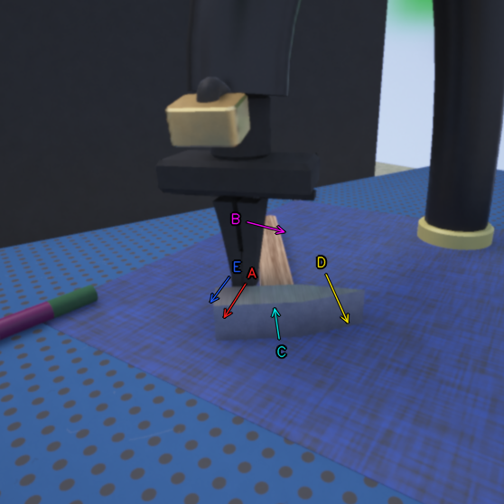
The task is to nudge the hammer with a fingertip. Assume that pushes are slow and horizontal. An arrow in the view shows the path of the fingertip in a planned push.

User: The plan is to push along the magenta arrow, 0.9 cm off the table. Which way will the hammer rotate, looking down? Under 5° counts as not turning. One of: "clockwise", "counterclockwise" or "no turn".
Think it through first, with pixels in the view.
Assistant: The push goes from (247, 222) to (284, 231).
In the view, it goes mostly right.
The center of mass is at (275, 302). Projected to the push's height, it's at (275, 309).
The push's line passes above the center of mass.
Pushing right, above the center of mass, turns it clockwise.
Answer: clockwise
